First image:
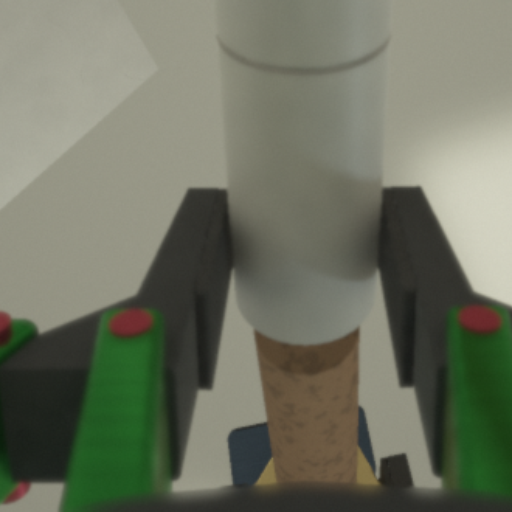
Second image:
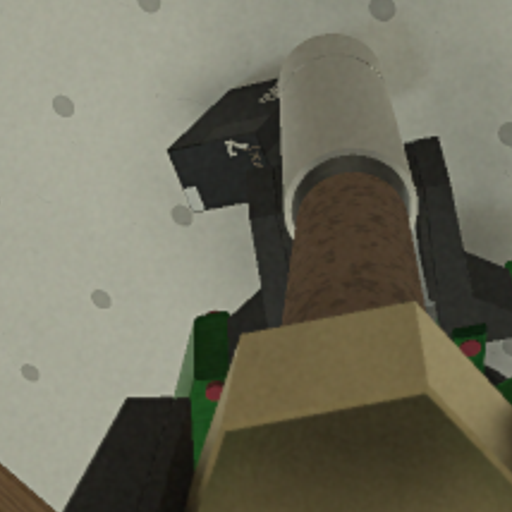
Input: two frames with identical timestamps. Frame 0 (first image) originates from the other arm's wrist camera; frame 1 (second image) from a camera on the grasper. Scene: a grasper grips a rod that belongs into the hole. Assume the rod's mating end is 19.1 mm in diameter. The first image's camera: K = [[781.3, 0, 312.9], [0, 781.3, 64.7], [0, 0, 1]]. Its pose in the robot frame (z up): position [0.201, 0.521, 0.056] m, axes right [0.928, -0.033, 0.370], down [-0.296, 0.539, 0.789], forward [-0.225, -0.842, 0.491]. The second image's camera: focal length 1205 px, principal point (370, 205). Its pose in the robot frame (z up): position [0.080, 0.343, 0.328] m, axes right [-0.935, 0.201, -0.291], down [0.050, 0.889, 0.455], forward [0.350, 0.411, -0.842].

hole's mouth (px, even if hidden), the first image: (305, 287)
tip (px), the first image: (306, 324)
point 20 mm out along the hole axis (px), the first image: (306, 366)
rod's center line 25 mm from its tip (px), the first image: (310, 390)
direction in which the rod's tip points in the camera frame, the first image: [-0.03, -0.75, -0.66]
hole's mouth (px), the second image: (351, 209)
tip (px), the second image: (352, 227)
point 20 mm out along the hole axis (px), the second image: (359, 263)
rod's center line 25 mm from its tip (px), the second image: (353, 275)
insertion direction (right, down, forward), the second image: [-0.08, -0.44, 0.90]
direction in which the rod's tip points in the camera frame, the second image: [-0.02, -0.27, 0.96]
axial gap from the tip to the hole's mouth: 11.9 mm
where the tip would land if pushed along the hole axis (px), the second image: (348, 196)
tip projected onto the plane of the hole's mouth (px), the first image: (306, 276)

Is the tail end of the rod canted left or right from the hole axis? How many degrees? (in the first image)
1.8 degrees right

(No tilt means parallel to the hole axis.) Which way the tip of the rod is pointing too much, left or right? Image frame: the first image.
It points too much to the left.

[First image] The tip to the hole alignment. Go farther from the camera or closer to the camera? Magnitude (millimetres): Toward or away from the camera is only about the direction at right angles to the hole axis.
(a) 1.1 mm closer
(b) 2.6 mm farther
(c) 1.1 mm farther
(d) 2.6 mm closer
d

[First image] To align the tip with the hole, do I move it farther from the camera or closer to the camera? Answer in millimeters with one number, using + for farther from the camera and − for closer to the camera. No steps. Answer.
-2.6

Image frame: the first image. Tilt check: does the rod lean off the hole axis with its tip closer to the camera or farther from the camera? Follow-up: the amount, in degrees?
10.9 degrees closer

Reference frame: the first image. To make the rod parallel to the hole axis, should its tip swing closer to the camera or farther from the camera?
farther

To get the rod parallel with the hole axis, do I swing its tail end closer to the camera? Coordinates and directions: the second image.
no
